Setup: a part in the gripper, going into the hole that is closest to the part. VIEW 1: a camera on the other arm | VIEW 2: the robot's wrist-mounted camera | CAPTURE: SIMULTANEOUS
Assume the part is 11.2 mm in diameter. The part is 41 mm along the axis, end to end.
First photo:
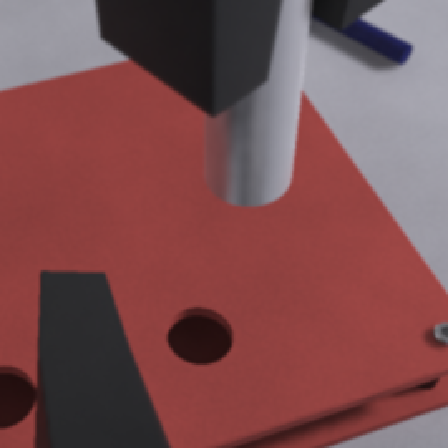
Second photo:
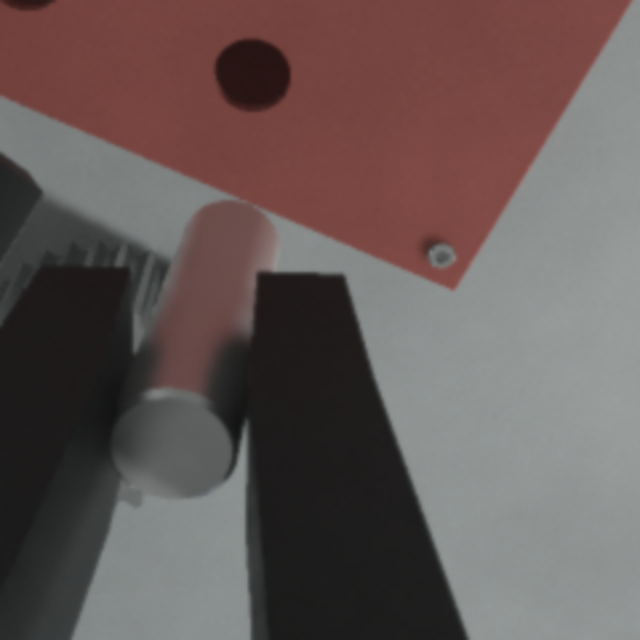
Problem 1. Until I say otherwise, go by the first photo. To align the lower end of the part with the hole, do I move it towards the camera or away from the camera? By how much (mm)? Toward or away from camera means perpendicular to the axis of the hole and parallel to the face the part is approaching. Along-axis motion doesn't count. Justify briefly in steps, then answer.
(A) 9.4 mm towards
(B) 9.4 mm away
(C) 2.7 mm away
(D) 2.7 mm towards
The first photo: tip at x=247, y=176, hole at x=199, y=335
The second photo: tip at x=231, y=242, hole at x=252, y=75
Let g be the gap along the axis, d the offset away from the first photo's camera, and s the offset to the right in the first photo
s ≈ 3.7 mm
In the first photo it looks 21.2 mm out along the axis: 0.53 g + 0.85 d - 0.02 s = 21.2
In the second photo it looks 19.4 mm out along the axis: 0.34 g - 0.66 d + 0.67 s = 19.4
Solving: g = 44.5 mm, d = -2.7 mm
So: C
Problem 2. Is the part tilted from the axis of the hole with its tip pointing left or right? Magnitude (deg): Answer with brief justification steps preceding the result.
Tip at x=247, y=176
10 mm back along its center line: x=250, y=121
If it were straight, that would be at x=256, y=121
The difference has a component of 5.7 px left
At about 8.34 px/mm, that's 5.7 / 8.34 = 0.7 mm
Its tail end leans asin(0.7 / 10) = 4° that way, so its tip points right
So: right, 4 degrees
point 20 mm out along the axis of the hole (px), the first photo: x=208, y=267
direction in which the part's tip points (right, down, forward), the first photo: [0.09, 0.64, 0.76]
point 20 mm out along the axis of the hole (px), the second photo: x=243, y=126
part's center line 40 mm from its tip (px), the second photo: x=172, y=445
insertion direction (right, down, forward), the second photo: [-0.04, -0.42, 0.90]
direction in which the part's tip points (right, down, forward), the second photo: [0.01, -0.38, 0.93]
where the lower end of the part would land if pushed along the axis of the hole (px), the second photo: x=253, y=104
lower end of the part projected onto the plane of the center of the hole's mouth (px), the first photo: x=219, y=351
